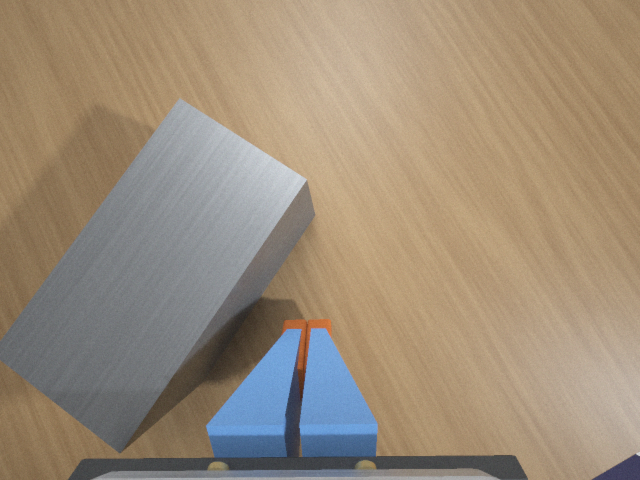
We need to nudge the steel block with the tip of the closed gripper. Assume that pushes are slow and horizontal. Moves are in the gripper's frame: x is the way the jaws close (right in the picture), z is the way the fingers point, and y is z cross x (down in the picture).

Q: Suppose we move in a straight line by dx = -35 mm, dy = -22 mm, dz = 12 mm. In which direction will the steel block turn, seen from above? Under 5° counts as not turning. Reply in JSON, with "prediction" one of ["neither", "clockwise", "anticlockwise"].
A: {"prediction": "neither"}
